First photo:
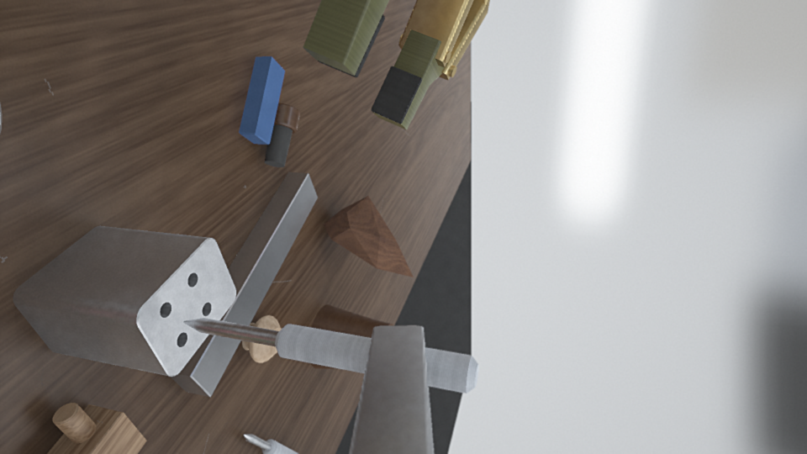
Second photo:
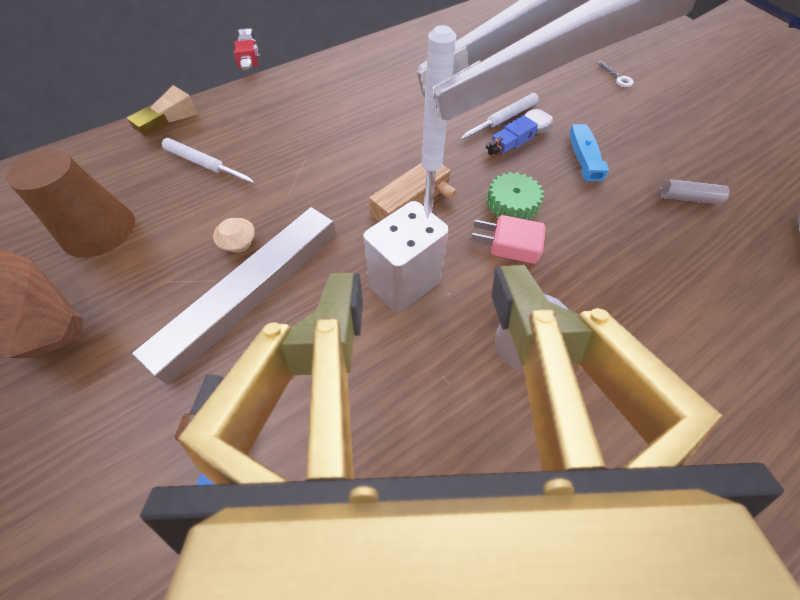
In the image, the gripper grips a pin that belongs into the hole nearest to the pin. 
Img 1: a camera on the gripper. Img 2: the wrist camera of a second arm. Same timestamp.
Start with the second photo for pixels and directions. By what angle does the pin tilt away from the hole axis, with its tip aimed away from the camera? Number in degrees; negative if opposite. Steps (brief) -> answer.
Tip at (427, 218)
50 mm back along its center line: (433, 140)
If it were straight, that would be at (434, 141)
The difference has a component of 1.0 px away from the camera
At about 1.43 px/mm, that's 1.0 / 1.43 = 0.7 mm
Its rear end leans asin(0.7 / 50) = 1° that way, so its tip points toward the camera
Answer: -1
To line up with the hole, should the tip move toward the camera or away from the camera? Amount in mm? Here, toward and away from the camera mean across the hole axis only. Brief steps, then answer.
The second photo: tip at (427, 218), hole at (429, 230)
The first photo: tip at (184, 321), hole at (165, 309)
Let g be the gap along the axis, d the offset away from the second photo's camera, and s the offset to the right in the second photo
s ≈ -1.9 mm
In the second photo it looks 6.4 mm out along the axis: 0.66 g + 0.75 d = 6.4
In the first photo it looks 2.8 mm across the axis (down is positive): 1.0 d + 0.07 s = 2.8
Solving: g = 6.4 mm, d = 2.9 mm
Answer: toward, 2.9 mm
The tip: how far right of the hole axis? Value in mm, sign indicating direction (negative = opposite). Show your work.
Tip at (427, 218), hole at (429, 230)
Gap along the axis ≈ 6.4 mm
Pushed straight in, it lands at (426, 226)
Its miss has a component of 3.3 px left
Scale that way ≈ 1.75 px/mm
Offset = 3.3 / 1.75 = 1.9 mm
Answer: -1.9
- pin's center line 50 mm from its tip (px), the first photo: (324, 347)
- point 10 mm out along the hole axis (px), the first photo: (191, 314)
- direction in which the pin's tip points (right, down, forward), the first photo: [-0.96, -0.10, 0.27]
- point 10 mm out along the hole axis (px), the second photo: (430, 218)
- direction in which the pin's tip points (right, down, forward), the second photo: [0.00, 0.53, 0.85]
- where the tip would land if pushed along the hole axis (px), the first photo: (168, 319)
